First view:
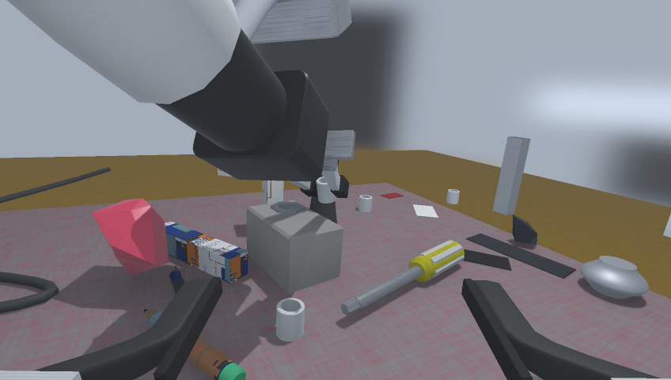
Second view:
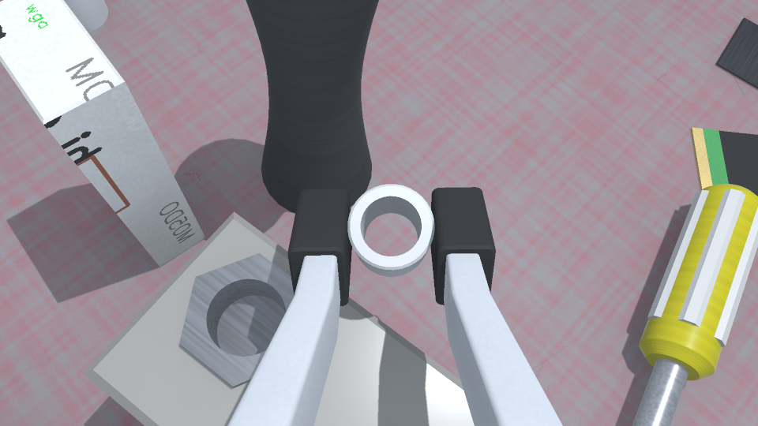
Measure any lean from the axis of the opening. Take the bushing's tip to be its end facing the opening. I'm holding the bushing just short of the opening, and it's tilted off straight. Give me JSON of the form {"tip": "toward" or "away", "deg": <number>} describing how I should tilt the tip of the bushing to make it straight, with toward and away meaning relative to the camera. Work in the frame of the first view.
{"tip": "toward", "deg": 10}
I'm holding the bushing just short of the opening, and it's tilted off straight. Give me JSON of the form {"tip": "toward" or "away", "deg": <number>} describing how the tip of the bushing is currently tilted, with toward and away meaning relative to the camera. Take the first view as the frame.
{"tip": "away", "deg": 10}
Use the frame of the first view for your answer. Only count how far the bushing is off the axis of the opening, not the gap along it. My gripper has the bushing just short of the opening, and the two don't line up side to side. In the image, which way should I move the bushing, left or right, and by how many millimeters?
Left, 35 mm
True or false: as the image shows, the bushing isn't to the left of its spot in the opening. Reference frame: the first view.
True
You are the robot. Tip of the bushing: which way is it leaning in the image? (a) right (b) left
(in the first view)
a
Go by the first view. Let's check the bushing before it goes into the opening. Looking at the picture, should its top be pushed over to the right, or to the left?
Right
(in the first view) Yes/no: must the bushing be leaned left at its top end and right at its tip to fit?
no
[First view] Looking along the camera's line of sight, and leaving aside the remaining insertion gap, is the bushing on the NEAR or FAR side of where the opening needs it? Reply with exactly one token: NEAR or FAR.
FAR
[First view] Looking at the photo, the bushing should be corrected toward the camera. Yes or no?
Yes
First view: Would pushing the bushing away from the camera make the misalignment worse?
Yes
